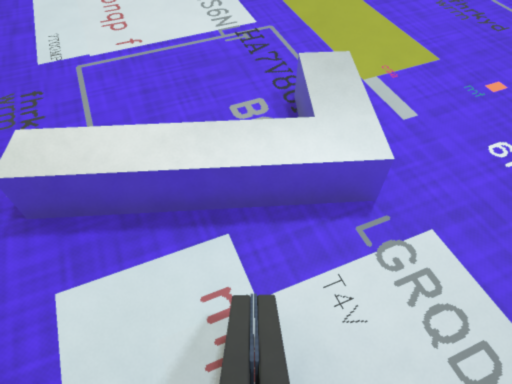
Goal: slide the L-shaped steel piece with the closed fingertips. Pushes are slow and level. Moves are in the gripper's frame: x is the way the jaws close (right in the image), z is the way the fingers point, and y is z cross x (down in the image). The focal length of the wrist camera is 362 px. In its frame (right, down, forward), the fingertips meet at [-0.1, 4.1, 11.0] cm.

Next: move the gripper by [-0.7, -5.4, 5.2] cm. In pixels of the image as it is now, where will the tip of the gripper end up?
[236, 150]

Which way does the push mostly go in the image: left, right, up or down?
up

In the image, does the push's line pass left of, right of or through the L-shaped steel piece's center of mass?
Through it

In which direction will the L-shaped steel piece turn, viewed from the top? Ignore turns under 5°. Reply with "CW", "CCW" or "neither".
neither

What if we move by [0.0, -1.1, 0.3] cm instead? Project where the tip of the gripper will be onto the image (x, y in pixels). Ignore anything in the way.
[253, 288]

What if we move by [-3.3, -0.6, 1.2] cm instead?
[154, 295]

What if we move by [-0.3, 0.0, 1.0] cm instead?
[245, 312]

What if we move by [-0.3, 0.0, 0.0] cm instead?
[243, 326]
